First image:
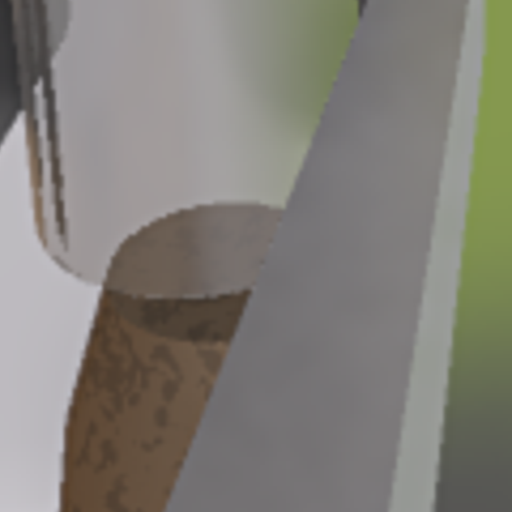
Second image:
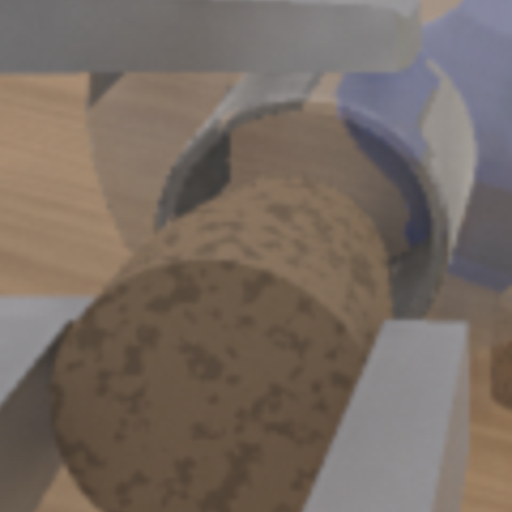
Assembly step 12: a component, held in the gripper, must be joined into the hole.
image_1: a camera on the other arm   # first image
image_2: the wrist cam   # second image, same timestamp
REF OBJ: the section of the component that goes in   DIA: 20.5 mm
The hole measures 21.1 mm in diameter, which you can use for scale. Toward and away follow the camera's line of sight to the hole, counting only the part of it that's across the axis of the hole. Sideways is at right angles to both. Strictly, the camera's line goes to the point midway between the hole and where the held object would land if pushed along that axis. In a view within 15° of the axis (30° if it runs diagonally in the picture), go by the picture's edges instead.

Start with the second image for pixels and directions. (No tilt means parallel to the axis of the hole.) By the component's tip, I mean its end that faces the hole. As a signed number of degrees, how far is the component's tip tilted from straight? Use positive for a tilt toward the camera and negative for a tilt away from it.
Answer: +5°
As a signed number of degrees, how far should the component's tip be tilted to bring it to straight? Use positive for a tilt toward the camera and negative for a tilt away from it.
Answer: -5°
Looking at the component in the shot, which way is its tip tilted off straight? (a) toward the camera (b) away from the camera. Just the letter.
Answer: a
